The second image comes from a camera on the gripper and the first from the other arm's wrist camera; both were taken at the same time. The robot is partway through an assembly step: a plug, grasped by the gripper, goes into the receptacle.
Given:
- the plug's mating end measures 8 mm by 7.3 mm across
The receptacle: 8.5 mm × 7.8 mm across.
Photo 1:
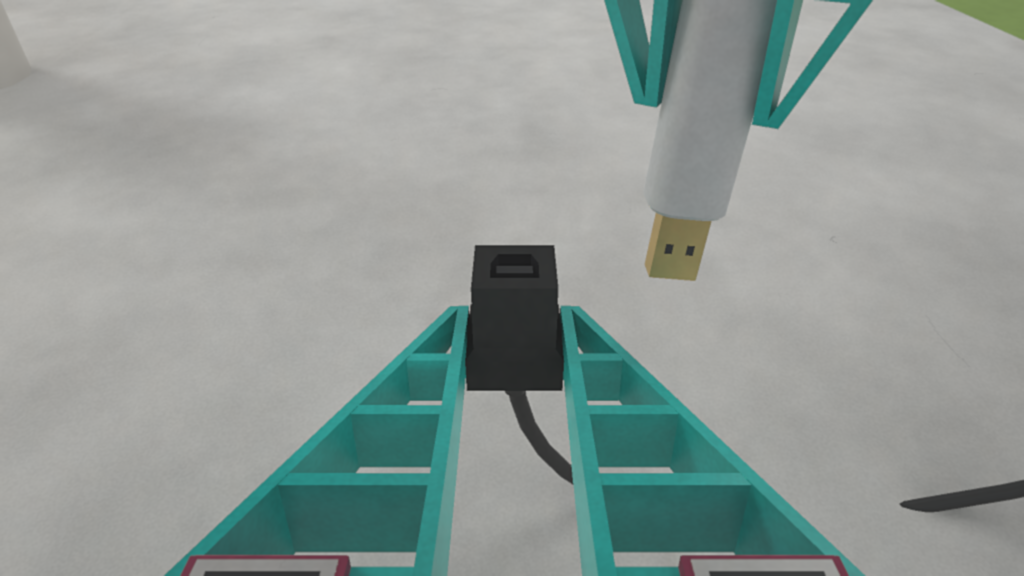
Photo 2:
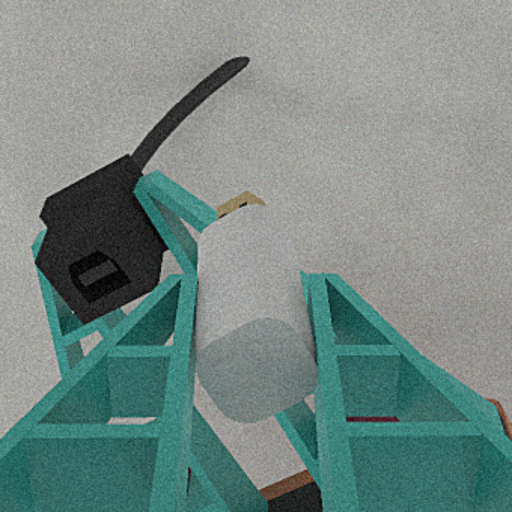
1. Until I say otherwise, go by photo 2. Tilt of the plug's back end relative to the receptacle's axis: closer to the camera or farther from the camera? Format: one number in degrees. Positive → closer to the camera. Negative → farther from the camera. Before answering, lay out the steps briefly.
Leading end at x=244, y=216
30 mm back along its center line: x=251, y=302
If it were straight, that would be at x=242, y=326
The difference has a component of 23.6 px closer to the camera
At about 6.48 px/mm, that's 23.6 / 6.48 = 3.6 mm
Its back end leans asin(3.6 / 30) = 7° that way, so its leading end points farther from the camera
So: 7

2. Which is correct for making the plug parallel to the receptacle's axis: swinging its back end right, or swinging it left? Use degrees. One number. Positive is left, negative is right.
1

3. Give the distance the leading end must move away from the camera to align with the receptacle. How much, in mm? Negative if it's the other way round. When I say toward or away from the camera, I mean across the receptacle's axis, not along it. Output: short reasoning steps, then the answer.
Photo 2: leading end at x=244, y=216, receptacle at x=96, y=275
Photo 1: leading end at x=667, y=269, receptacle at x=514, y=265
Let g be the gap along the axis, d the offset away from photo 2's camera, and s the offset to the right in photo 2
s ≈ 21.8 mm
In photo 2 it looks -14.5 mm out along the axis: 0.54 g + 0.83 d - 0.11 s = -14.5
In photo 1 it looks -0.7 mm out along the axis: 0.84 g - 0.42 d - 0.35 s = -0.7
Solving: g = 0.7 mm, d = -15.1 mm
So: 15.1
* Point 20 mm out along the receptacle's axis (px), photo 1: x=514, y=160
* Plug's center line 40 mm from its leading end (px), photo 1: x=726, y=24
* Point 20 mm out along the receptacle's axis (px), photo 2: x=77, y=348
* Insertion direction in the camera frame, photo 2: [-0.01, -0.48, 0.88]
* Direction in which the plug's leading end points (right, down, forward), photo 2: [-0.05, -0.38, 0.93]
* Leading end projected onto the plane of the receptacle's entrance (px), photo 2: x=244, y=214
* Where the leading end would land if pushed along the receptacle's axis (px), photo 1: x=667, y=272
